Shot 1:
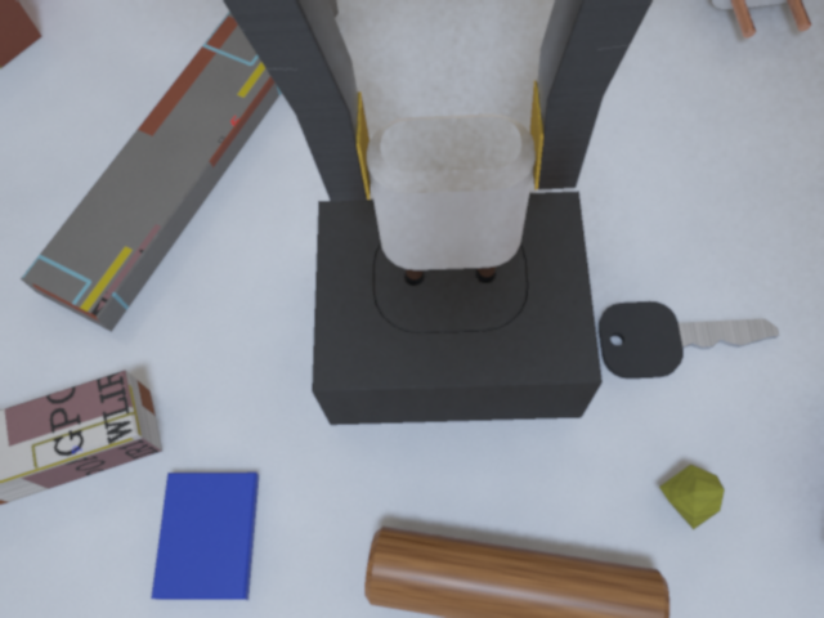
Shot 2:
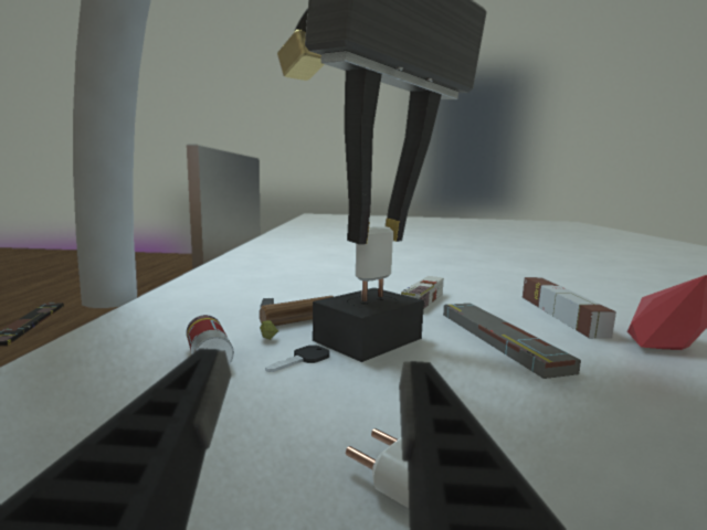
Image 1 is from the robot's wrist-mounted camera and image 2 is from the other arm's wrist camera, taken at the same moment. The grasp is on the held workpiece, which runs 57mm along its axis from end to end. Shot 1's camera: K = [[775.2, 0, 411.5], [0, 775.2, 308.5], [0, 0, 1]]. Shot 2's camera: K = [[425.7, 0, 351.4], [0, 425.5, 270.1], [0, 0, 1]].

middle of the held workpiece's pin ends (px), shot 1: [450, 271]
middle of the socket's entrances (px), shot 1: [449, 275]
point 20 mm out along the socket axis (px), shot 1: [449, 239]
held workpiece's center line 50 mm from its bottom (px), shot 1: [450, 164]
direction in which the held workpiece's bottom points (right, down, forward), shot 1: [0.05, 0.39, 0.92]
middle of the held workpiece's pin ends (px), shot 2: [372, 299]
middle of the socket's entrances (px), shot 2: [372, 301]
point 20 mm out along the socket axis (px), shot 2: [373, 277]
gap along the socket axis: 2 mm
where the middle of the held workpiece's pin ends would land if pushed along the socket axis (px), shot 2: [372, 301]
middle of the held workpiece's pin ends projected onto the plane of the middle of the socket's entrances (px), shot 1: [450, 274]
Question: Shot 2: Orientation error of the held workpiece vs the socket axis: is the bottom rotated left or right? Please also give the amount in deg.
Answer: 0°
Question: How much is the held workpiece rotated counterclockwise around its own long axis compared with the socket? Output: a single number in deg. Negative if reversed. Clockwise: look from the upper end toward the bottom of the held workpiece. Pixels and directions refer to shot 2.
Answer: 0
